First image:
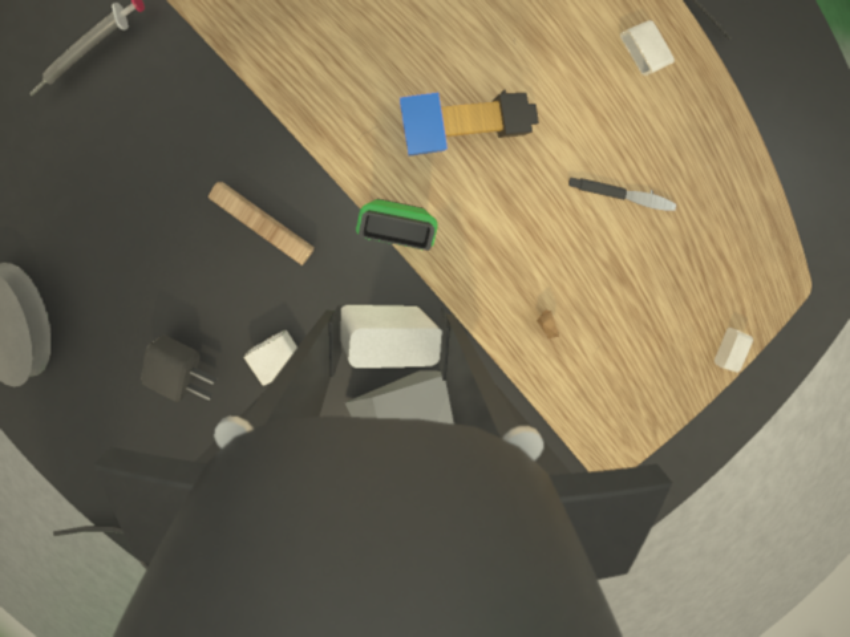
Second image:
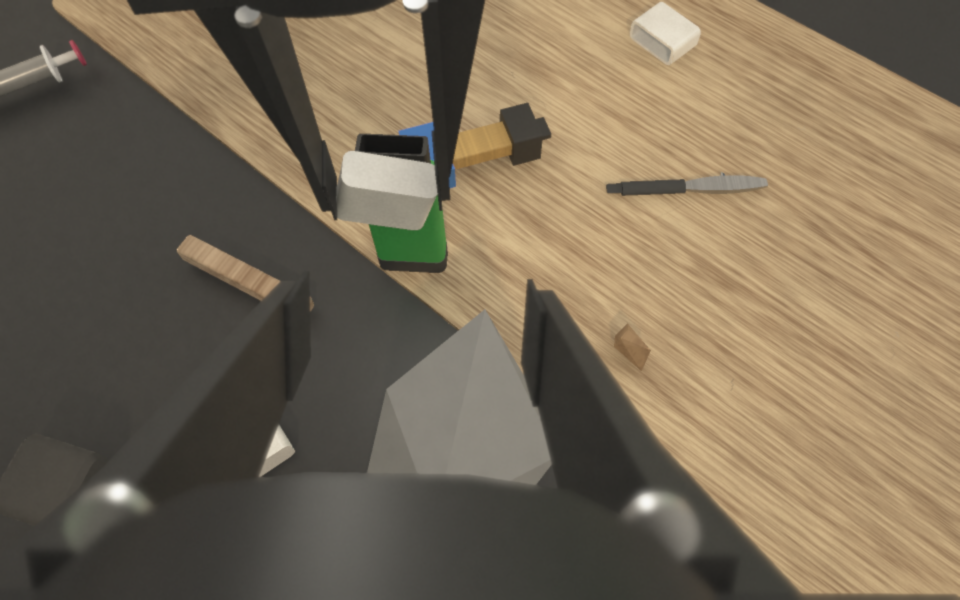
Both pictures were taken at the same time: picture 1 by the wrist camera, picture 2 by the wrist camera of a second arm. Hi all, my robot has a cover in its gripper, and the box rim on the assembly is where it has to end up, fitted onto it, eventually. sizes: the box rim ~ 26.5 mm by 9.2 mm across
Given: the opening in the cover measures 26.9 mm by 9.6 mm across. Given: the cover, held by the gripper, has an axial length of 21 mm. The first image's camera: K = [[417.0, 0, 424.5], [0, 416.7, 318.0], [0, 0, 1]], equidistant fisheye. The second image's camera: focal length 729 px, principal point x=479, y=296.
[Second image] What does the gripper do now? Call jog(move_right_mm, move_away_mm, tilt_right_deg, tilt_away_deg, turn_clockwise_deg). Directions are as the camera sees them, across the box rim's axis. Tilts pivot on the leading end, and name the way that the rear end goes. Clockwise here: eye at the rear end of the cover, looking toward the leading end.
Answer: jog(8.9, 31.3, -17, 6, 5)
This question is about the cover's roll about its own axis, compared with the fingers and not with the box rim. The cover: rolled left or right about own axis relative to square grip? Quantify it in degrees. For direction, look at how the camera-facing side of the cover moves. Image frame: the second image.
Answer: 5 degrees left
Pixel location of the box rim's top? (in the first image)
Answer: x=396, y=231
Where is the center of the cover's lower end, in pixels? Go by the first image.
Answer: x=380, y=322
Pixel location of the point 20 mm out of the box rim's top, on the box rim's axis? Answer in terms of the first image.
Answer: x=396, y=238
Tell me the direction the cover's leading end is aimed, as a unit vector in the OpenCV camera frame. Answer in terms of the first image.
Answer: [-0.35, -0.36, 0.87]
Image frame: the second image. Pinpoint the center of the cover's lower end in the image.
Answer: x=379, y=208
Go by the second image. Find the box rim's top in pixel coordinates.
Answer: x=391, y=144
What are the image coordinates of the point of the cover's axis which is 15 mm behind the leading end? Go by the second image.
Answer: x=387, y=185
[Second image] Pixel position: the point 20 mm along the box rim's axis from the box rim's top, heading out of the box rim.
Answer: x=384, y=107
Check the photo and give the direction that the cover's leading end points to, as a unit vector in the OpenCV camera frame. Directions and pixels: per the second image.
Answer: [-0.29, 0.40, 0.87]
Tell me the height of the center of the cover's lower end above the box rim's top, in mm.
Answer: 6.5
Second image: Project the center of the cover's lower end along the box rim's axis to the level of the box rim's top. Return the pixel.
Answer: x=382, y=219
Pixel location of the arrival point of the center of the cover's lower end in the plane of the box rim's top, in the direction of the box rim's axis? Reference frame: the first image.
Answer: x=381, y=317
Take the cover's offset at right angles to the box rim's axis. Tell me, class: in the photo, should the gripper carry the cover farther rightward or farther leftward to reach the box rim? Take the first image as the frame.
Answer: It should carry it farther rightward.
